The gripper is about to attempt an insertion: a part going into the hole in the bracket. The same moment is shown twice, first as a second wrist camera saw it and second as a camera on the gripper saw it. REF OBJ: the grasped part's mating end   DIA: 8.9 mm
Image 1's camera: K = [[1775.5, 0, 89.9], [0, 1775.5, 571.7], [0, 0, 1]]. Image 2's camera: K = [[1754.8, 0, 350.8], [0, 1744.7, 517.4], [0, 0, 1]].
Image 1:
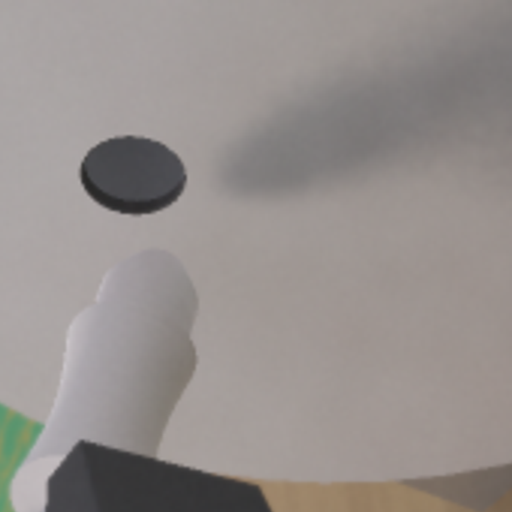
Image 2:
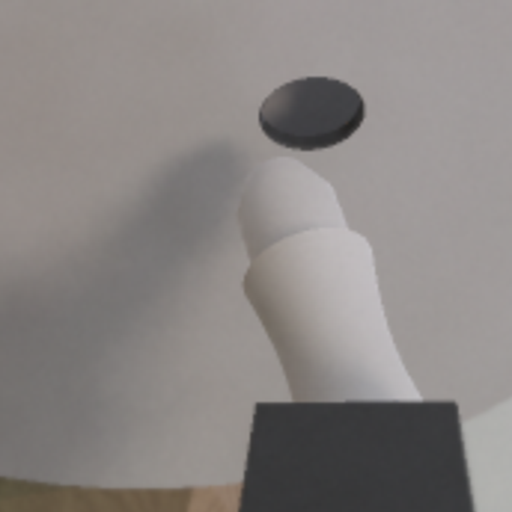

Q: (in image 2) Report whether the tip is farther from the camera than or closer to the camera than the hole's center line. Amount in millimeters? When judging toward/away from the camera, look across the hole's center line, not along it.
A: 1.9 mm closer

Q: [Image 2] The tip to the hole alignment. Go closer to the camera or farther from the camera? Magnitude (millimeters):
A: 1.9 mm farther

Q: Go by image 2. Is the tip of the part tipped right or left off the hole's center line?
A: left

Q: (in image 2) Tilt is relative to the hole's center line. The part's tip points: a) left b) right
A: a
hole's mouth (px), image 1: [133, 176]
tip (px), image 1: [158, 272]
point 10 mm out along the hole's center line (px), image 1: [124, 257]
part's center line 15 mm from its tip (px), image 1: [119, 387]
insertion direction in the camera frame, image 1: [0.09, -0.83, 0.55]
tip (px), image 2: [275, 177]
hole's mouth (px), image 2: [312, 114]
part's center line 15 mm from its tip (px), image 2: [323, 313]
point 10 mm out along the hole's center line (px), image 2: [322, 200]
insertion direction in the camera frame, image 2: [-0.11, -0.87, 0.49]
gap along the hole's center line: 8.5 mm
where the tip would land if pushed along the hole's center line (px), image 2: [267, 105]
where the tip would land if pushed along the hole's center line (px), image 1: [164, 204]

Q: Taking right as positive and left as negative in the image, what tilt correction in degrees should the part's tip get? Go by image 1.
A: -9°

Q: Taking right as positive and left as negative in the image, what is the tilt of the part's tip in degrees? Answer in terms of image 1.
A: 9°
